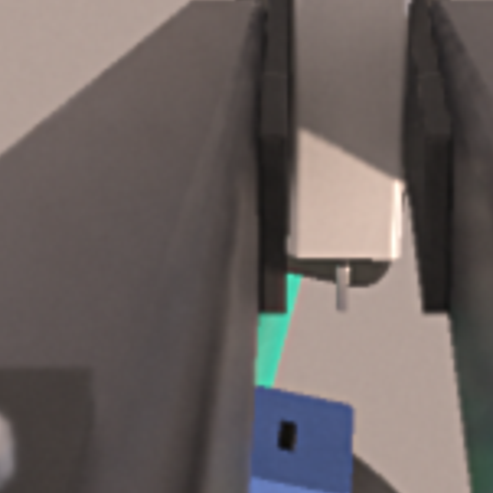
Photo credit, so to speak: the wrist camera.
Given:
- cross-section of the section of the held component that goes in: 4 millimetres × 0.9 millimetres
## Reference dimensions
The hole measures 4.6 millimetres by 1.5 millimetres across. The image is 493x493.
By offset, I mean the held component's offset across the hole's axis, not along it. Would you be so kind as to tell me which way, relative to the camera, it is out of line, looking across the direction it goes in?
Away from the camera

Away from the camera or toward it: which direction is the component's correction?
Toward the camera.

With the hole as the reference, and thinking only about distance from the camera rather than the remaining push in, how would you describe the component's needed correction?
Closer to the camera

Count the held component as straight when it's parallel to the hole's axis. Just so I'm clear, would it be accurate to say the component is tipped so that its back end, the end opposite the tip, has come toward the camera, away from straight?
No

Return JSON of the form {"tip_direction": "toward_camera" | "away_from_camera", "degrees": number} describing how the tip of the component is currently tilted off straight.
{"tip_direction": "toward_camera", "degrees": 4}

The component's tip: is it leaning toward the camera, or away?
toward

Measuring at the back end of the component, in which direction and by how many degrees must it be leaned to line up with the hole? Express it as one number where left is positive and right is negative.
-11°

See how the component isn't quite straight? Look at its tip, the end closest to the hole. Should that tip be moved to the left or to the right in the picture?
Left

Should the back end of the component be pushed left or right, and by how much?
Right, 11°

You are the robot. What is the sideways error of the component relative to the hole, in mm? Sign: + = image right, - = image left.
+2 mm

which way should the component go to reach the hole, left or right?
left

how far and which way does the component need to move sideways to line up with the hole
2 mm left
